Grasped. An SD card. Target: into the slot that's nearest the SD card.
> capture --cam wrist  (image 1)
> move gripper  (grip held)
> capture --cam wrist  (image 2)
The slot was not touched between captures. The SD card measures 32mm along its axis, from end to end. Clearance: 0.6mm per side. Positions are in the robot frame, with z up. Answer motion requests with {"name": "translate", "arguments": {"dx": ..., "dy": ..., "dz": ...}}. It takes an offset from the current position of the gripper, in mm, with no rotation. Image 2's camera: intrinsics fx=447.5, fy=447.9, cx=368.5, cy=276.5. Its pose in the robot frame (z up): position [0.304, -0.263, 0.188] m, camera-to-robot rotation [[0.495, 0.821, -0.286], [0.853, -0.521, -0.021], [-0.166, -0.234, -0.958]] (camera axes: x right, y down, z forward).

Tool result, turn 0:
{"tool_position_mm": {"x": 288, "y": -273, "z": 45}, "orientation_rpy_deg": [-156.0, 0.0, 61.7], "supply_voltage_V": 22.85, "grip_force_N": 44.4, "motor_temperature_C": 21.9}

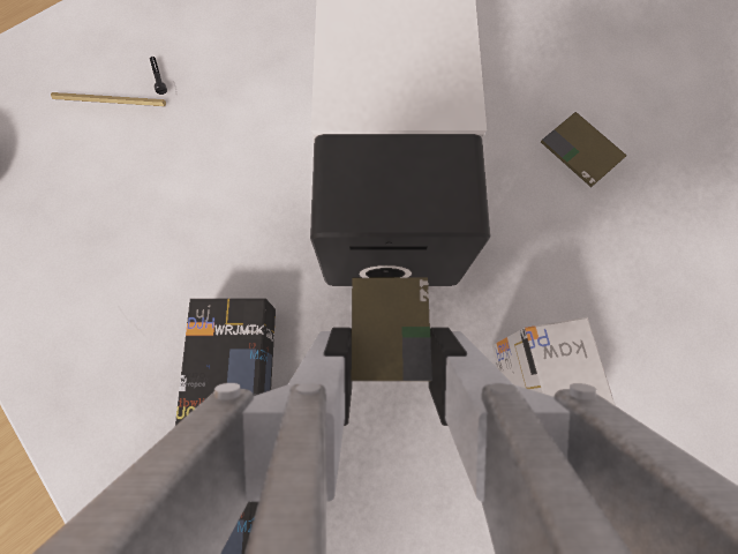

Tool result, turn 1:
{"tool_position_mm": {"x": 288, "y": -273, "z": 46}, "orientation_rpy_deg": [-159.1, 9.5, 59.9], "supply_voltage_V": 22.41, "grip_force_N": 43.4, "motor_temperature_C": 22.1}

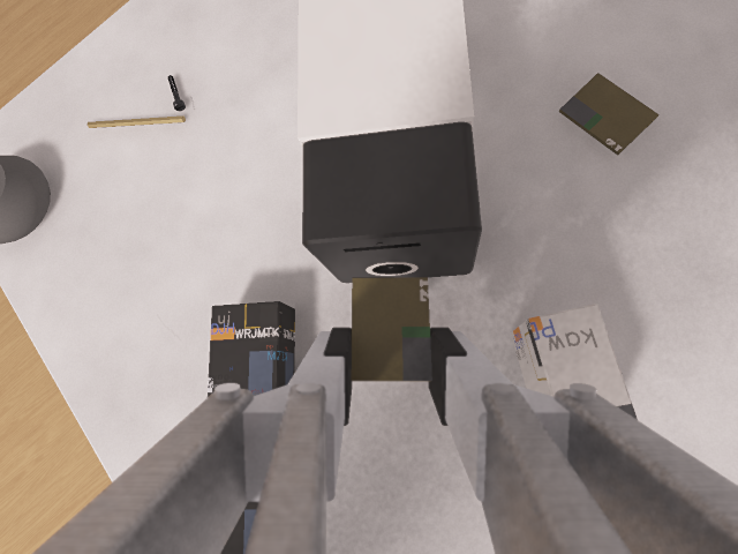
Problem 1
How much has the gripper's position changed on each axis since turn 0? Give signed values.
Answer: {"x": 0, "y": 0, "z": 1}
